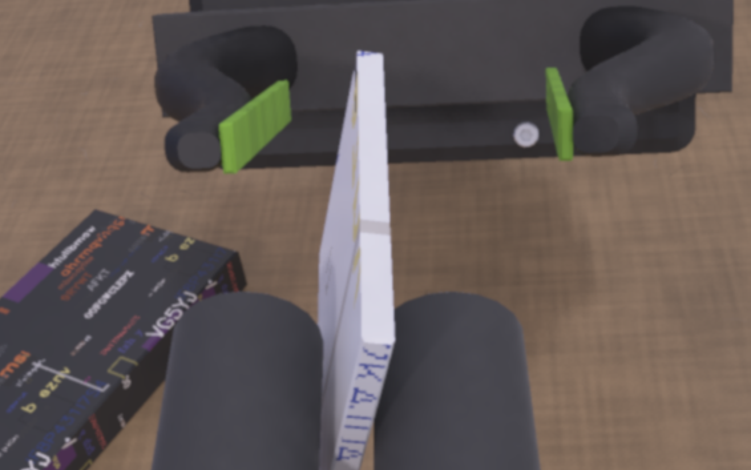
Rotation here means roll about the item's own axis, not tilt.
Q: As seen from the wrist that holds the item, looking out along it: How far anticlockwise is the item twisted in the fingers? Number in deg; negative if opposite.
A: -9
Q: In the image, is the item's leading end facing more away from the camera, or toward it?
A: Away
